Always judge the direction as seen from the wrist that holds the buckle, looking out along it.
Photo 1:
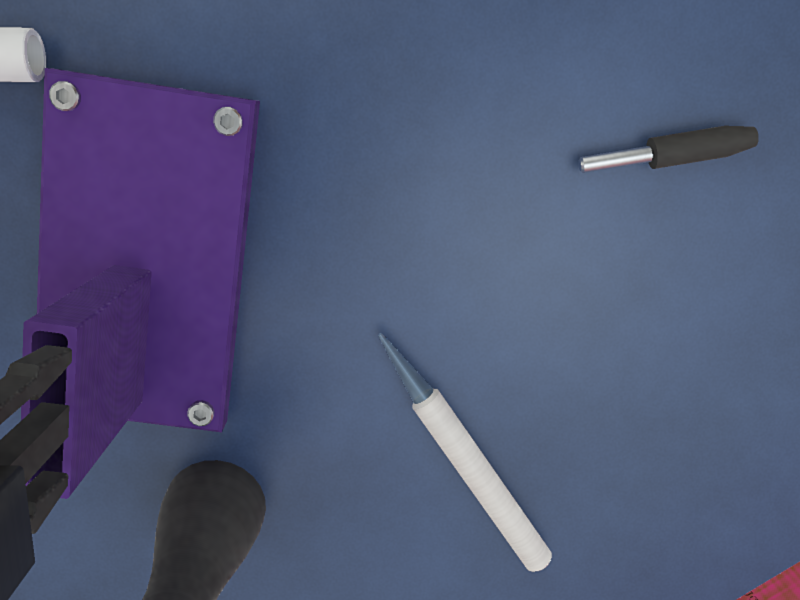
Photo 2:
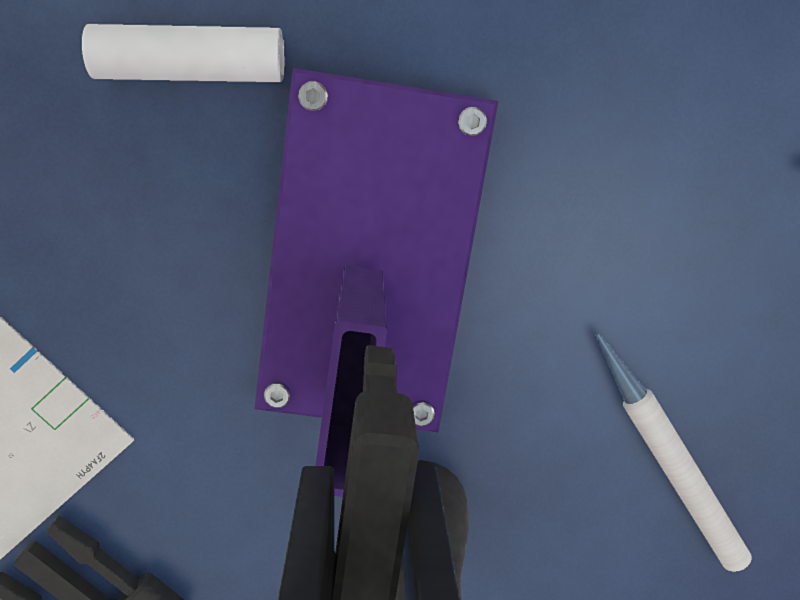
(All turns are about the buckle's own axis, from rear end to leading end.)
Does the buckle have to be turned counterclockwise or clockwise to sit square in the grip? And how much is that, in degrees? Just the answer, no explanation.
Counterclockwise, 7°
